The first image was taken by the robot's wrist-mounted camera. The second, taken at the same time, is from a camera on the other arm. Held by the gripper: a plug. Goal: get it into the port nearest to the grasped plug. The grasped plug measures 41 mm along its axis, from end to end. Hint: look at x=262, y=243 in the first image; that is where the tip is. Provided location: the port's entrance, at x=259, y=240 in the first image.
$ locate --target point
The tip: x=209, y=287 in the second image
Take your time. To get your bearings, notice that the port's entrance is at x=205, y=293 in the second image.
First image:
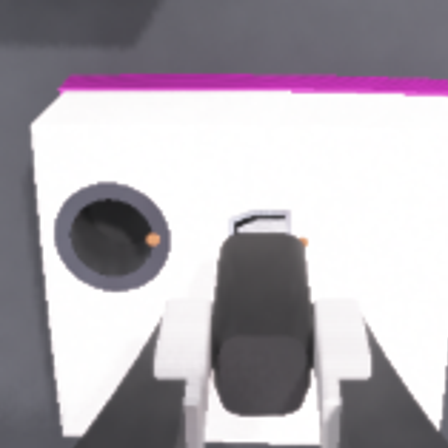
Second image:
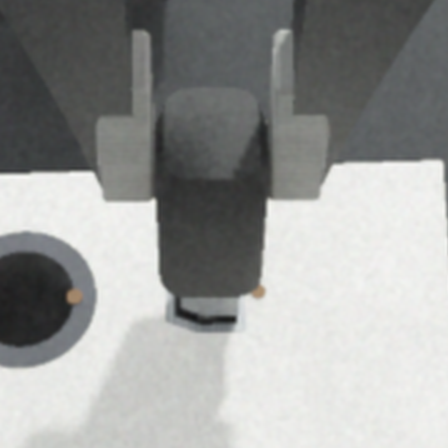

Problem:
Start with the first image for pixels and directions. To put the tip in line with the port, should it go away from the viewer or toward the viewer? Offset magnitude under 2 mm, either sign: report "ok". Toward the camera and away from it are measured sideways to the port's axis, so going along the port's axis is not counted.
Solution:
ok
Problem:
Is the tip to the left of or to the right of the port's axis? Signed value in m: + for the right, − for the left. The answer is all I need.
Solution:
0.0006
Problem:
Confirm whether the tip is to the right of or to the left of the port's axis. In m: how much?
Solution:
0.0006 m right
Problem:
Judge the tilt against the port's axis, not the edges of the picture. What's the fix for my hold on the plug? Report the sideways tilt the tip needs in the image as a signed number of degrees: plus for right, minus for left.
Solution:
3.1°
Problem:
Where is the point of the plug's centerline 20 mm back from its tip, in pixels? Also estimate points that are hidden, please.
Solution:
x=262, y=299
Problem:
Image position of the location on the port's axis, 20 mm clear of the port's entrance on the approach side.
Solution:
x=250, y=295
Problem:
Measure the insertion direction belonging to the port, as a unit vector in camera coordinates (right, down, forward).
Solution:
[0.05, -0.44, 0.89]
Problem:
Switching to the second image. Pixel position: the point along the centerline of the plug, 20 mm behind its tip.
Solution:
x=210, y=219
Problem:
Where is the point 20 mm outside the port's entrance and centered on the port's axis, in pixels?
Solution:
x=196, y=226
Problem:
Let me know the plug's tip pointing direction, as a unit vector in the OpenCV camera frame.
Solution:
[0.00, 0.40, 0.92]
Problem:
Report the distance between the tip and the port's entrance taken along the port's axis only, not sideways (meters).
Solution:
0.0014
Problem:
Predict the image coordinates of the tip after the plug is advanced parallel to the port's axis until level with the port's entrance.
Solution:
x=210, y=292
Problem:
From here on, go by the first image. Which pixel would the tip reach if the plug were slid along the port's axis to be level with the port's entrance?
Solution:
x=263, y=239
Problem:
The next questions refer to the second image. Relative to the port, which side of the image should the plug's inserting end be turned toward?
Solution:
Right
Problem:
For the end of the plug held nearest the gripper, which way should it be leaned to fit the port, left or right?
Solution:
left
